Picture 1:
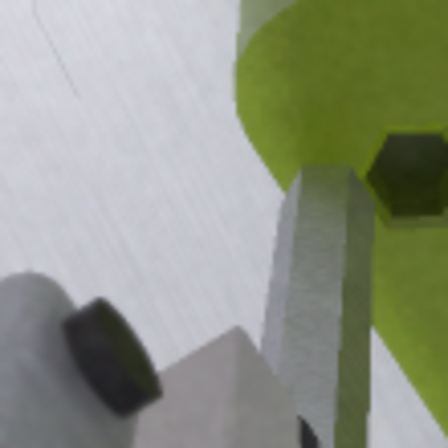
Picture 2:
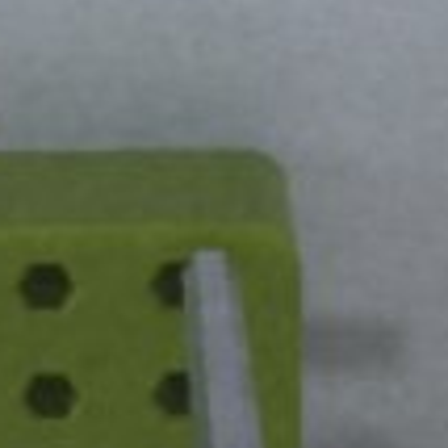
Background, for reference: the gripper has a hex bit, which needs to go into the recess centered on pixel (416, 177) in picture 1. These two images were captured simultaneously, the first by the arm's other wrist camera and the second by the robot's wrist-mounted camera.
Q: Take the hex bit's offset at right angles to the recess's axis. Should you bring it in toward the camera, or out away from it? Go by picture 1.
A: Out away from it
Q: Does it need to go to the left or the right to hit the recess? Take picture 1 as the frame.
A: right
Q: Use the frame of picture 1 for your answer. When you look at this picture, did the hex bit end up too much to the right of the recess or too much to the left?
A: left
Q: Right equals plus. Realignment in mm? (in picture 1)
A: 7.3 mm
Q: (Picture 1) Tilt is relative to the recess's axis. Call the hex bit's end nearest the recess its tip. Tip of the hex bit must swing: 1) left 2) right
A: 1
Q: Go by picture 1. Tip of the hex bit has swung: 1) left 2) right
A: 2
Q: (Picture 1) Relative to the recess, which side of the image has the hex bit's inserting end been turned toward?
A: Right
